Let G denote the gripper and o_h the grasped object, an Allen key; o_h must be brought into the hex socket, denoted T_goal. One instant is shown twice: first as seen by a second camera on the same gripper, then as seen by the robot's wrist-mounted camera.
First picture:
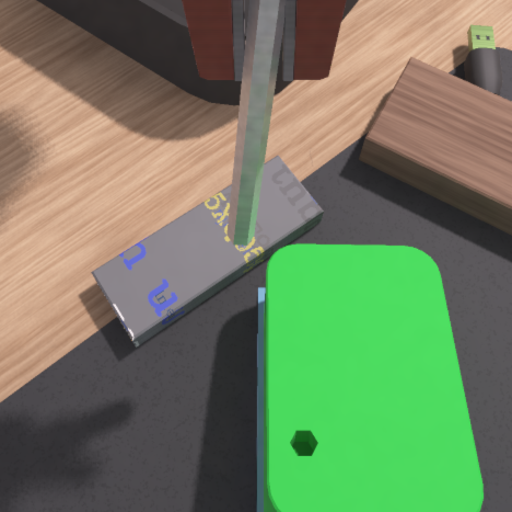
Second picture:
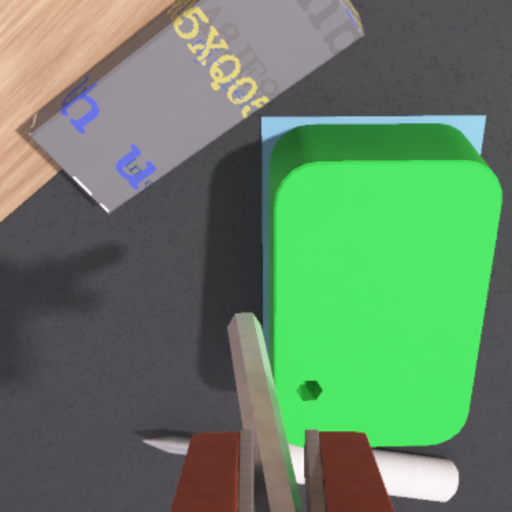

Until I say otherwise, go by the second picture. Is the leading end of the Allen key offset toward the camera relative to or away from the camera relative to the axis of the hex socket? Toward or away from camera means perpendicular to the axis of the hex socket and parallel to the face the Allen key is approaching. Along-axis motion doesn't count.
toward
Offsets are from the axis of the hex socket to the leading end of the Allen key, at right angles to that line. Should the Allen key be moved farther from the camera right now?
Yes
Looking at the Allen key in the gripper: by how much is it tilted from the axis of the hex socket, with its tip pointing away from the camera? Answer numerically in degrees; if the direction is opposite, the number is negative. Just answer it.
2
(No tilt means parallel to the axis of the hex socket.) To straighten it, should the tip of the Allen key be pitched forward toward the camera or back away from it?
The tip should be pitched forward toward the camera.
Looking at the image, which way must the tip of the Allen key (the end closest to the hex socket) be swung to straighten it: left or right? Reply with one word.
right
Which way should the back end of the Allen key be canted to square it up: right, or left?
It should be canted left.
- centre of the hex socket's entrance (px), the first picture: x=304, y=442
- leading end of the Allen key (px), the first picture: x=240, y=236
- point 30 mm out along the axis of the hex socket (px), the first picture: x=314, y=385
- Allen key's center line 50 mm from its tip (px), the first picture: x=261, y=61
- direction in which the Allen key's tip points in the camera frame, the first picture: [-0.10, 0.72, 0.69]
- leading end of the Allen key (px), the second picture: x=244, y=325
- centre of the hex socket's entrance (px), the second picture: x=309, y=390
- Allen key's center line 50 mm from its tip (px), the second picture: x=275, y=491
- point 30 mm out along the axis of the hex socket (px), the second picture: x=320, y=469
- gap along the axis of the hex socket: 31 mm
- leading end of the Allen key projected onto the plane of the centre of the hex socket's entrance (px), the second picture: x=241, y=256
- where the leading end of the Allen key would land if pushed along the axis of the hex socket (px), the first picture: x=239, y=305
